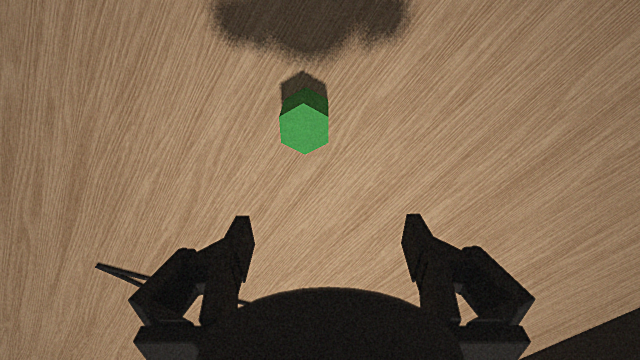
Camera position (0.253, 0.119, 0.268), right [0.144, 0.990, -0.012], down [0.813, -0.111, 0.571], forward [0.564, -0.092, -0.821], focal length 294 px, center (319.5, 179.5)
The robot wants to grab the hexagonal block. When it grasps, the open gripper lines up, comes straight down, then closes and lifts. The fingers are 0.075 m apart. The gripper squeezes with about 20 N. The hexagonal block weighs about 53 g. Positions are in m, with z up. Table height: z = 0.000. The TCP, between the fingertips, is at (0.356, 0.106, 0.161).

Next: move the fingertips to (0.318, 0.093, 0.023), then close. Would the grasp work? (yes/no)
no
